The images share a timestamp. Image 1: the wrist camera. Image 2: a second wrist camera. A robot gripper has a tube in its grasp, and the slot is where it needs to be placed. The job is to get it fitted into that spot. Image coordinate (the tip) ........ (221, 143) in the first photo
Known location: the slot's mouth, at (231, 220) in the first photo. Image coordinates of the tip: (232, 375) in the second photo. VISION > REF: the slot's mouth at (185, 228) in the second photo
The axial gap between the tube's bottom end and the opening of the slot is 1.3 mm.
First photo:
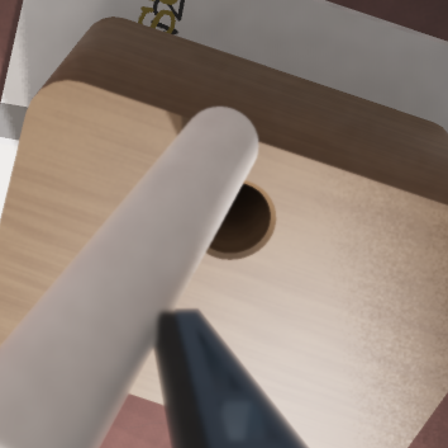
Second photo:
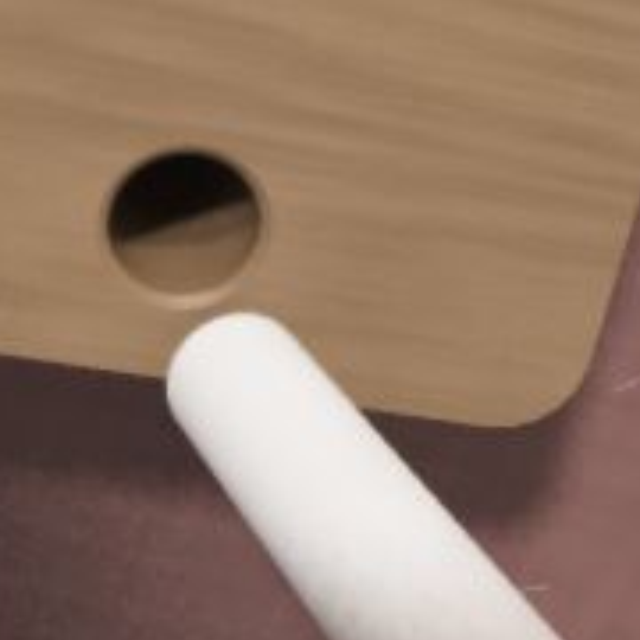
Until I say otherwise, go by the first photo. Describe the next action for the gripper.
Swing the tube's back end 11.6° right, pivoting on its tip. Move the tube 2 mm right and 15 mm away from the camera. Then slide it straight in.
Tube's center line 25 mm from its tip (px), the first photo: (183, 198)
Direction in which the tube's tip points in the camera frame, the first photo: [0.37, -0.52, 0.77]
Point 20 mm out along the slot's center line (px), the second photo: (207, 320)
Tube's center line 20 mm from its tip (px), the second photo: (305, 468)
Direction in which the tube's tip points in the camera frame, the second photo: [-0.35, -0.32, 0.88]
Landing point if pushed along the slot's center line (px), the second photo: (230, 369)
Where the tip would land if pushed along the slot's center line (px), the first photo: (221, 140)
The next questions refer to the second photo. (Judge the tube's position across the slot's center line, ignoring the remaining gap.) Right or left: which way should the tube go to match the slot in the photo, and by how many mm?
Left, 1 mm
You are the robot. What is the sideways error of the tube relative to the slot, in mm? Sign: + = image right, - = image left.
+1 mm
